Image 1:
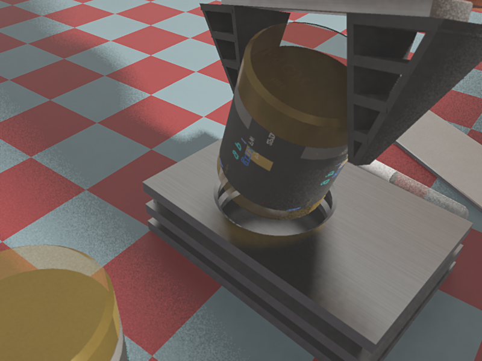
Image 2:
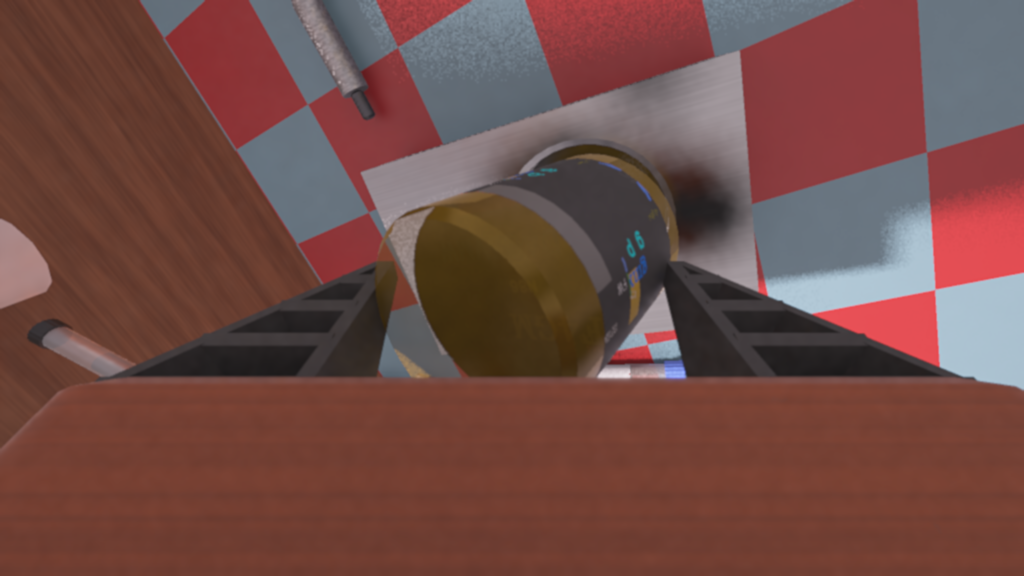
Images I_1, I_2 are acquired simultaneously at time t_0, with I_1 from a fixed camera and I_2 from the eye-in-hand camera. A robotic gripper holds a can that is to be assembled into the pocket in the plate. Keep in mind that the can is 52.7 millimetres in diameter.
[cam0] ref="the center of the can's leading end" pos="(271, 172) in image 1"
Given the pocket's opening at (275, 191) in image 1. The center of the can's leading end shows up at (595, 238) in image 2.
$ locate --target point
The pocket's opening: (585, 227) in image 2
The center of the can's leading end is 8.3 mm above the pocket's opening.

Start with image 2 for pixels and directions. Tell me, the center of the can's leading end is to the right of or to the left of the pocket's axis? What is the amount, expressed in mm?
right, 4.2 mm

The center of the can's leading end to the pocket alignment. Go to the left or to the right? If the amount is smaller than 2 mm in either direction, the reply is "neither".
left

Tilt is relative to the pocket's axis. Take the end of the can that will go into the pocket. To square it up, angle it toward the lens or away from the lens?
Away from the lens

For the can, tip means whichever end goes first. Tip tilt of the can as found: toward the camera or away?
As found, the tip is tilted 4° toward the camera.

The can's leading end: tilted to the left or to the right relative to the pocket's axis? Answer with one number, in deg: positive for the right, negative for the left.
19
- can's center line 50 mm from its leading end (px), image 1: (303, 98)
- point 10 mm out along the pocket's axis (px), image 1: (276, 175)
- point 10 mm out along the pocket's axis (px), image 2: (581, 237)
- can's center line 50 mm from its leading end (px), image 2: (503, 303)
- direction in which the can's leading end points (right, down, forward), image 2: [0.56, -0.38, 0.73]
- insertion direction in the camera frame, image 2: [0.25, -0.44, 0.86]
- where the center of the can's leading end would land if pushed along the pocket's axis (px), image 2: (597, 229)
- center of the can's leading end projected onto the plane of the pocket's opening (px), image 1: (270, 186)
